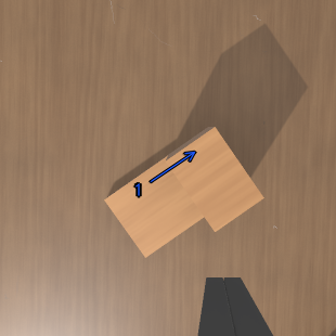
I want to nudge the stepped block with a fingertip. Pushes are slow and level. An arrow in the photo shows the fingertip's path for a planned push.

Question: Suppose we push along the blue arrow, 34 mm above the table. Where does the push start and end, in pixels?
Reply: From (150, 181) to (194, 152)

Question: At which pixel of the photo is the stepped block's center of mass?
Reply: (198, 181)

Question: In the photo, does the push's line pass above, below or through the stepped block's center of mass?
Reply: Above it

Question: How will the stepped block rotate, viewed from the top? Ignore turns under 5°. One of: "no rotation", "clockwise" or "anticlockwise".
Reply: clockwise
